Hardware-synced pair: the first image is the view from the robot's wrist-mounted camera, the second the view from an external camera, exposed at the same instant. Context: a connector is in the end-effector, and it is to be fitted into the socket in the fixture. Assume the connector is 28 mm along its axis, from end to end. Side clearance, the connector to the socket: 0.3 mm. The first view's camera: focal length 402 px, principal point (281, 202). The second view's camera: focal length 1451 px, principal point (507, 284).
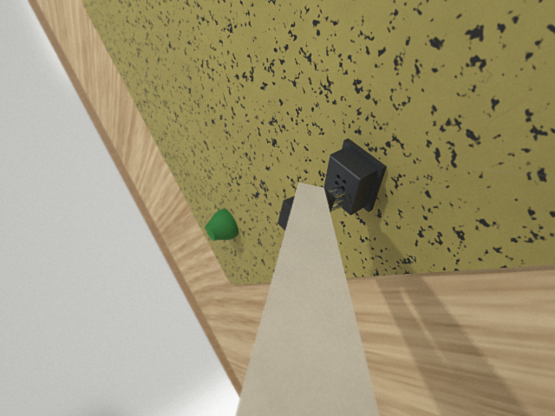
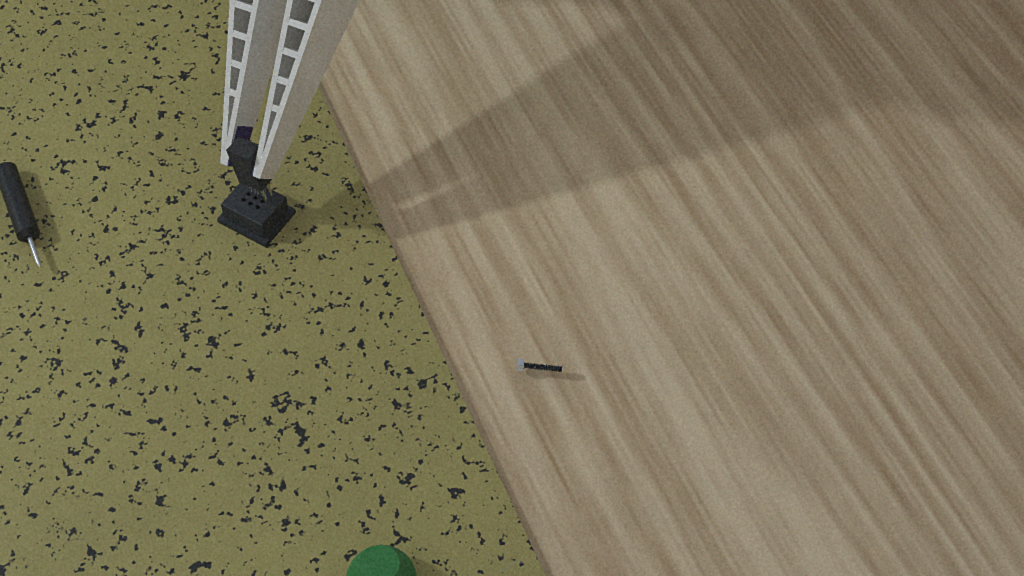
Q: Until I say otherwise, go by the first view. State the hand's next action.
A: Tilt the connector's back end 5 degrees down in the image and 8 degrees away from the camera, pivoting on its tip. Shift the connector 0.0037 m up in the image. Then slide it straight in.
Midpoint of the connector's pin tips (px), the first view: (340, 196)
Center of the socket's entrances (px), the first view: (339, 186)
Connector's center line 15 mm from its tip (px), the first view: (313, 207)
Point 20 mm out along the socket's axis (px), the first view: (301, 207)
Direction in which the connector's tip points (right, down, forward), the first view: [0.77, -0.29, 0.57]
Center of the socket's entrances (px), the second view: (253, 200)
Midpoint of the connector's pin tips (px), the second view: (261, 194)
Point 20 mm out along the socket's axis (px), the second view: (247, 169)
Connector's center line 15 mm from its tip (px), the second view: (252, 169)
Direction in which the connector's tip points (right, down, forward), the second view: [0.13, 0.61, 0.78]
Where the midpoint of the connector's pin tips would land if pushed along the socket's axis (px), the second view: (262, 197)
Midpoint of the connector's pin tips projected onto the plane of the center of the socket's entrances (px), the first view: (343, 194)
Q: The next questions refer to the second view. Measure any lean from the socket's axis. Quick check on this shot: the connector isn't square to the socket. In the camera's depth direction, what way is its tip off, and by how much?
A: Toward the camera, 6°
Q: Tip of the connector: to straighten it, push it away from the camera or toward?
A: Away
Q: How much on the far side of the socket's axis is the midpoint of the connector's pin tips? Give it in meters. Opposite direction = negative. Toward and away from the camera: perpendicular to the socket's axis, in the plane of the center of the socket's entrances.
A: 0.0003
